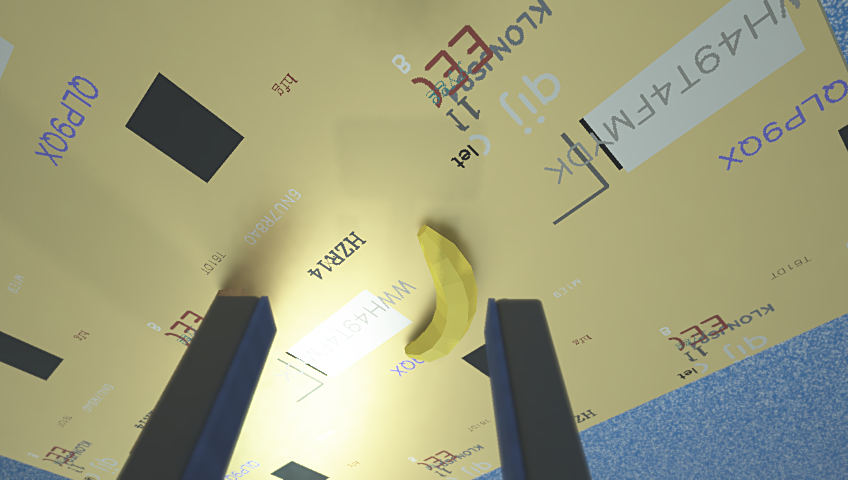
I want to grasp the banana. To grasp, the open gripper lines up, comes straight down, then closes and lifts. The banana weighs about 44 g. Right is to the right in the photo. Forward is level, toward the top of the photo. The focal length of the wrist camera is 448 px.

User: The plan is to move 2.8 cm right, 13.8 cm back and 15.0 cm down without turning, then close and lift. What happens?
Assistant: It's held firmly, and lifts cleanly.

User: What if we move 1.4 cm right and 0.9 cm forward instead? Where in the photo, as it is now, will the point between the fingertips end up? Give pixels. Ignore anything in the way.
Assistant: (446, 282)

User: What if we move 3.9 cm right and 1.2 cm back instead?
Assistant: (551, 352)

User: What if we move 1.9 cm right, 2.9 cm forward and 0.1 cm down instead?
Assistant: (477, 198)

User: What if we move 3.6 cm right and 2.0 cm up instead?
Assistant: (568, 394)

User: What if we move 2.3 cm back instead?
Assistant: (385, 380)

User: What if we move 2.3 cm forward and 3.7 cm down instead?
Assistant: (386, 142)
